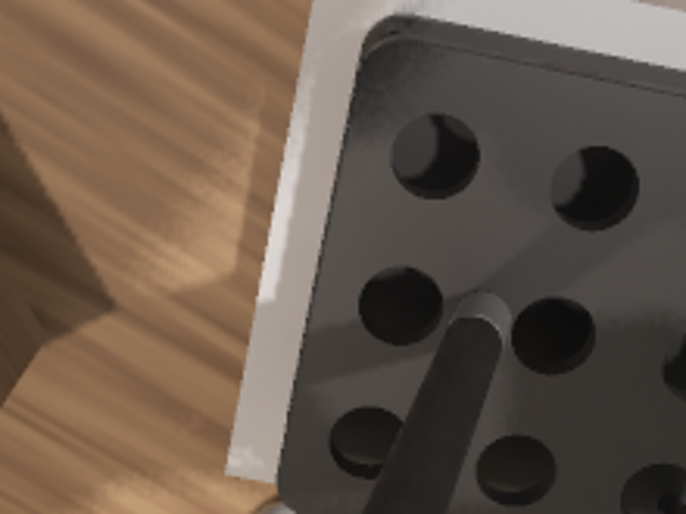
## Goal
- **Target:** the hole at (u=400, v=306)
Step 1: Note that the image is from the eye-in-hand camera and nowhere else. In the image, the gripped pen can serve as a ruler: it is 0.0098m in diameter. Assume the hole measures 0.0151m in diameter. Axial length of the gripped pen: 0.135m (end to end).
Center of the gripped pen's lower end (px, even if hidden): (483, 315)
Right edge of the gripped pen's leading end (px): (505, 315)
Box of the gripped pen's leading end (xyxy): [462, 295, 505, 336]
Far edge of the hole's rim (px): (405, 345)
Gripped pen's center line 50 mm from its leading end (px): (435, 438)
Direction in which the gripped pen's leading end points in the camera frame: [0.23, -0.32, 0.92]
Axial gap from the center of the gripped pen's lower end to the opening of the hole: 0.9 mm
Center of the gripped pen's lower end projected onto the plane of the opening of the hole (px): (483, 313)
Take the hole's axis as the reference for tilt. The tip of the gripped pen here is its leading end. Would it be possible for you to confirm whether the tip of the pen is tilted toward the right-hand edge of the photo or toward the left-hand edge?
It is tilted toward the right-hand edge.
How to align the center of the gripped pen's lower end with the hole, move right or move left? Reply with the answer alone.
Left
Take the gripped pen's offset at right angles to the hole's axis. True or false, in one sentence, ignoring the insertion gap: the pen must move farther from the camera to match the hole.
False, it must not move farther from the camera.
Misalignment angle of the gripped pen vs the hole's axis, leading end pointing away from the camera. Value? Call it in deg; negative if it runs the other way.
3
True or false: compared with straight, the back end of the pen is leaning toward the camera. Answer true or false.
true
